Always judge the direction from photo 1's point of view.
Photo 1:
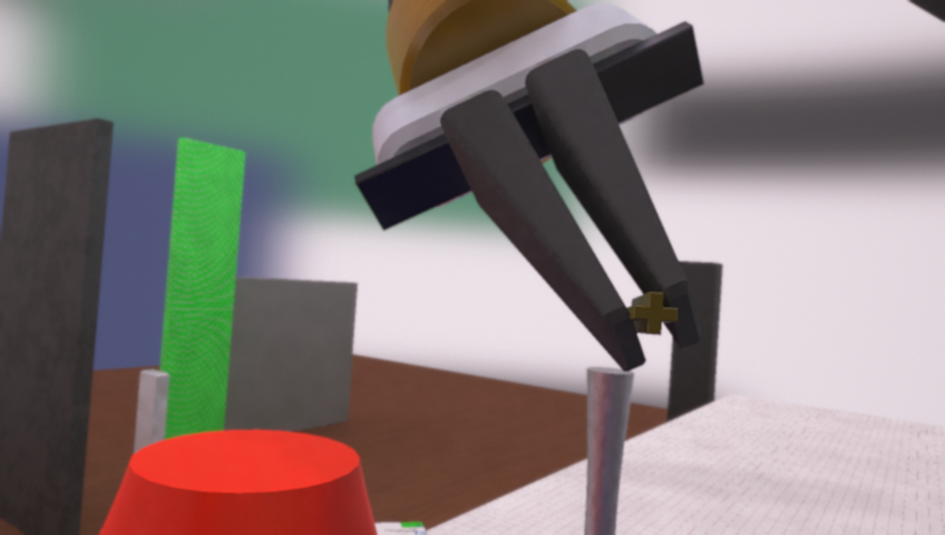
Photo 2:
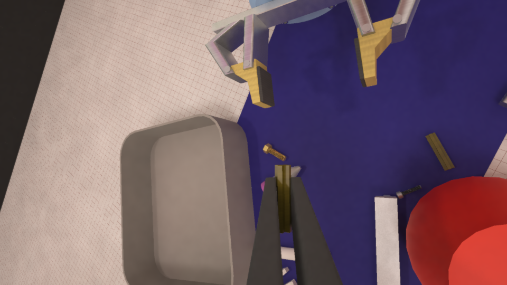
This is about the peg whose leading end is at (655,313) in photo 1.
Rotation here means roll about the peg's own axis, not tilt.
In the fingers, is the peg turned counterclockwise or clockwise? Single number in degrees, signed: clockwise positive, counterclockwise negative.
+28
